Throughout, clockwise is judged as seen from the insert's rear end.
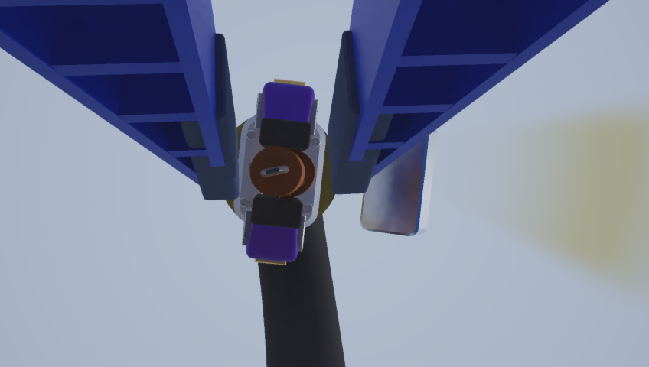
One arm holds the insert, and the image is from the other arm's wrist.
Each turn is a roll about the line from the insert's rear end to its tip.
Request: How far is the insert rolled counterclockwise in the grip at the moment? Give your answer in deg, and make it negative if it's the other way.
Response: -18
